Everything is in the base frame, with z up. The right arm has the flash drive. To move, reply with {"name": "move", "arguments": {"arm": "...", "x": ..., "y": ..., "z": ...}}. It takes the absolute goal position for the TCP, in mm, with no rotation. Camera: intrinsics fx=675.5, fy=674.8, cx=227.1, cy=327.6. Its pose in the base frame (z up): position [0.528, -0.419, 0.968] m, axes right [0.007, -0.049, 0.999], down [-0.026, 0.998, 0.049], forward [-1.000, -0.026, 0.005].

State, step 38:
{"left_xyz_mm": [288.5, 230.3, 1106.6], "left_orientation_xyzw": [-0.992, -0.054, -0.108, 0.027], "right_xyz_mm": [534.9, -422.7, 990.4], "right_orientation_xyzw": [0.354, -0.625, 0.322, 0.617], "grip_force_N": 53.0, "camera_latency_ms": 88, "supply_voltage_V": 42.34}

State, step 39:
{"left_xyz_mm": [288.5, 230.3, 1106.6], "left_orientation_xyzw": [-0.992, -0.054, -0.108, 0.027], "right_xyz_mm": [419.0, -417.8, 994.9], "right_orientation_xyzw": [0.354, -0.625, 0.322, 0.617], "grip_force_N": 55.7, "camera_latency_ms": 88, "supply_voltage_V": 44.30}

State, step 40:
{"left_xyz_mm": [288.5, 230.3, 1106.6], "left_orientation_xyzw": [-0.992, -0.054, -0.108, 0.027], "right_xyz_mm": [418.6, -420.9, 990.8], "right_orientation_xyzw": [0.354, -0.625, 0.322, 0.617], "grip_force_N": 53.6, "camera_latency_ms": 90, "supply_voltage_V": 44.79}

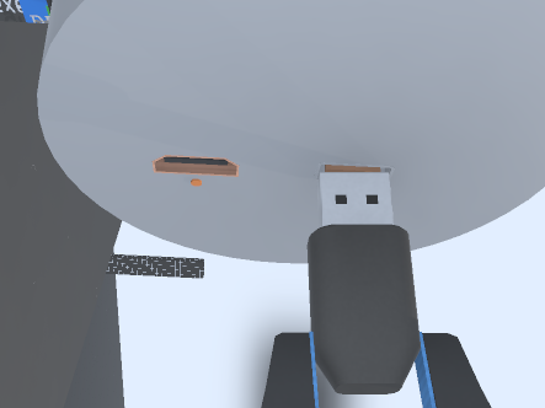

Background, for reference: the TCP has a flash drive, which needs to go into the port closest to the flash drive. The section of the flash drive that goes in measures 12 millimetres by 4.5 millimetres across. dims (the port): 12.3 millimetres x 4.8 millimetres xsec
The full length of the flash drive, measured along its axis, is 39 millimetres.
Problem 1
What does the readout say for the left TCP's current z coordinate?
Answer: 1106.6 mm
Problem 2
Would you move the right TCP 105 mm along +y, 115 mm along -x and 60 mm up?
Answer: {"name": "move", "arguments": {"arm": "right", "x": 303.6, "y": -315.9, "z": 1050.8}}
